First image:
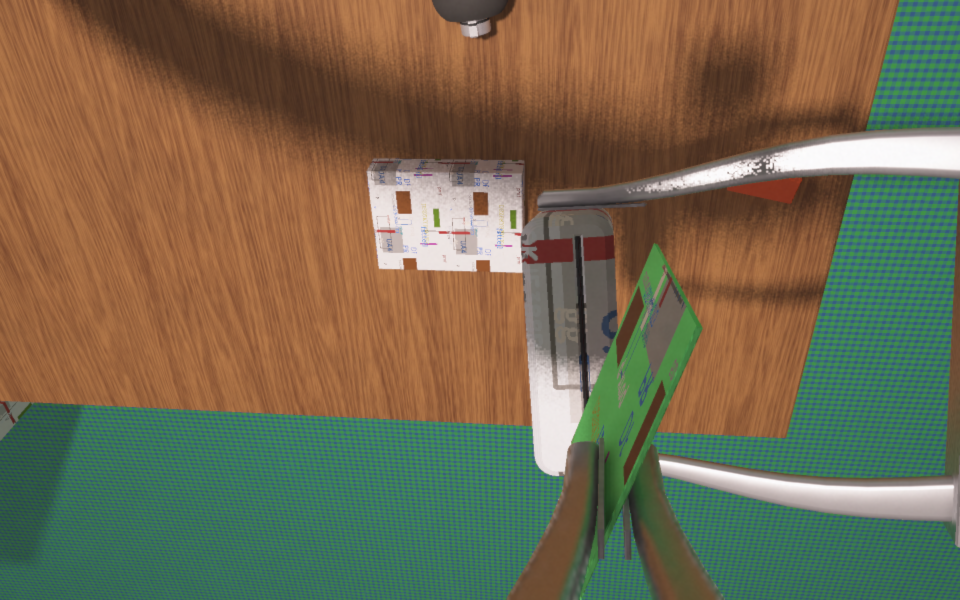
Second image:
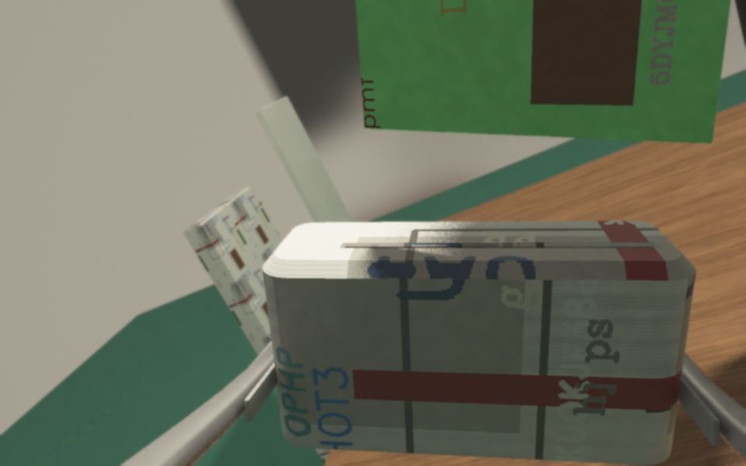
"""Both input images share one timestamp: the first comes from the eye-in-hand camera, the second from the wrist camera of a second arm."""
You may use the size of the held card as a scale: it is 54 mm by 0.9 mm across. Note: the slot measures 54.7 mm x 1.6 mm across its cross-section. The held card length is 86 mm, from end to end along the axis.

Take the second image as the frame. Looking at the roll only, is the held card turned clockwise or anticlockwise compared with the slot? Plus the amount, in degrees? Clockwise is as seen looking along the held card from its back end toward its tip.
clockwise, 24 degrees
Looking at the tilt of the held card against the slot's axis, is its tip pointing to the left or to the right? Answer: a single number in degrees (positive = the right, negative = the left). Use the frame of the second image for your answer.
+1
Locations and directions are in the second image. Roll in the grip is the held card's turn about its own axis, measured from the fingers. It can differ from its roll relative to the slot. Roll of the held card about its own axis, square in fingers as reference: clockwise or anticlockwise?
clockwise
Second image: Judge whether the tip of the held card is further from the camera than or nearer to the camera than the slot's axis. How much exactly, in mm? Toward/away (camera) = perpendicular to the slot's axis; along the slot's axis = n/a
nearer, 8 mm
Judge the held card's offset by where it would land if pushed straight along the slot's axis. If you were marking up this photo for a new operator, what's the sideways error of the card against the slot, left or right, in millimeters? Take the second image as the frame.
Right, 3 mm
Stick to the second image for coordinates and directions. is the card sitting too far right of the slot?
yes
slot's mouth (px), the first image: [582, 335]
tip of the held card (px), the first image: [612, 345]
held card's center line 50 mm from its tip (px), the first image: [615, 415]
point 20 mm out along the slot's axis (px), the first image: [580, 354]
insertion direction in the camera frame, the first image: [0.16, -0.19, 0.97]
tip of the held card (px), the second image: [512, 134]
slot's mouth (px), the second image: [493, 245]
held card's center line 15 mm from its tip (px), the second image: [514, 32]
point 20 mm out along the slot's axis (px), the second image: [495, 134]
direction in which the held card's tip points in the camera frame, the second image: [0.06, 0.94, 0.33]
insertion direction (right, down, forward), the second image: [0.05, 0.94, 0.33]
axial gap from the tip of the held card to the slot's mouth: 21 mm
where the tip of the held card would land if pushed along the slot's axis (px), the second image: [509, 262]
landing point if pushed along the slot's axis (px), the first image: [612, 326]
